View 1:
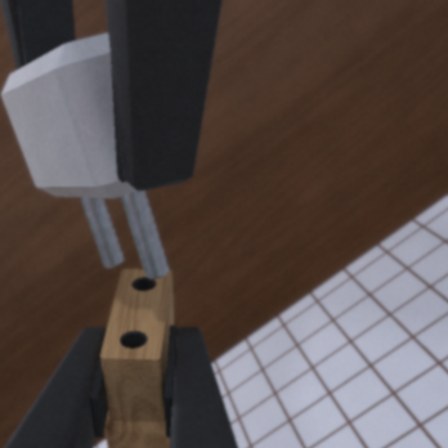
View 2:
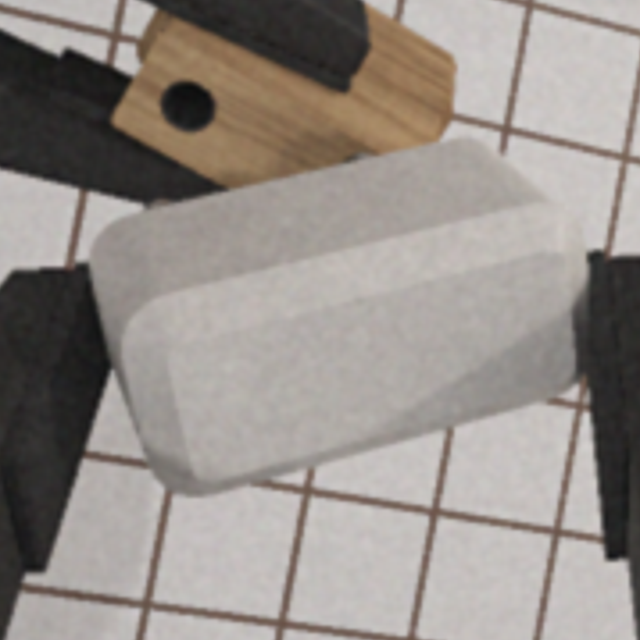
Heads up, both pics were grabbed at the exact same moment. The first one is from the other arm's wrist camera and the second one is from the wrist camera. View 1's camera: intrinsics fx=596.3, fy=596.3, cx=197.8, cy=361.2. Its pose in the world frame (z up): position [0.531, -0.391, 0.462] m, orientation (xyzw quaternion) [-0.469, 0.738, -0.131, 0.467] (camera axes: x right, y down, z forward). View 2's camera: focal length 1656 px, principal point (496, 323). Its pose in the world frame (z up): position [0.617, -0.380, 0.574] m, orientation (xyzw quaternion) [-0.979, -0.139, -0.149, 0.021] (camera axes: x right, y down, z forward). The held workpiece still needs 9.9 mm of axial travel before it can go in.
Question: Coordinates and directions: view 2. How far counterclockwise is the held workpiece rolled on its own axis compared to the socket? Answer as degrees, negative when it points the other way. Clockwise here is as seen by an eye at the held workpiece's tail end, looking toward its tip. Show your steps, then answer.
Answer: Across its tip, its midline runs from (139, 225) to (378, 168)
Matched to the socket, that would run from (149, 147) to (364, 242)
So it's rolled about 38° counterclockwise
Answer: 38

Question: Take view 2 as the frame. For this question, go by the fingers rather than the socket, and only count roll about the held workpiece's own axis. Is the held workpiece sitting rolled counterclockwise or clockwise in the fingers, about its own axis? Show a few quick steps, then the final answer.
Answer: Across its tip, its midline runs from (139, 225) to (378, 168)
Square in the fingers, that would run from (137, 213) to (379, 179)
So it's rolled about 6° counterclockwise
Answer: Counterclockwise

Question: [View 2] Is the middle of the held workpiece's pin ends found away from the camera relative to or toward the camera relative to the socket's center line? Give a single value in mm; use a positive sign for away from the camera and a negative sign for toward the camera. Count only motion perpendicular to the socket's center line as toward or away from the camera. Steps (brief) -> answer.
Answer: View 2: tip at (261, 196), socket at (273, 154)
View 1: tip at (135, 269), socket at (139, 310)
Let g be the gap along the axis, d the offset away from view 2's camera, and s the offset to the right in view 2
s ≈ 0.0 mm
In view 2 it looks 4.1 mm out along the axis: 0.42 g + 0.91 d = 4.1
In view 1 it looks 7.9 mm out along the axis: 0.8 g + 0.03 d + 0.6 s = 7.9
Solving: g = 9.9 mm, d = -0.1 mm
Answer: -0.1

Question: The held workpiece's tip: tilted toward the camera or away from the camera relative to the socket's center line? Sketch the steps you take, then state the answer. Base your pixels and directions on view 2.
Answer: Tip at (261, 196)
30 mm back along its center line: (348, 317)
If it were straight, that would be at (210, 359)
The difference has a component of 66.4 px toward the camera
At about 10.9 px/mm, that's 66.4 / 10.9 = 6.1 mm
Its tail end leans asin(6.1 / 30) = 12° that way, so its tip points away from the camera
Answer: Away
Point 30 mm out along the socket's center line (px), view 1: (126, 172)
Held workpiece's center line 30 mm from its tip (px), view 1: (83, 110)
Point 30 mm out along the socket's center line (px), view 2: (228, 299)
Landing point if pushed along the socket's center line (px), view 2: (274, 153)
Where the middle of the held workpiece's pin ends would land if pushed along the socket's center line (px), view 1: (138, 310)
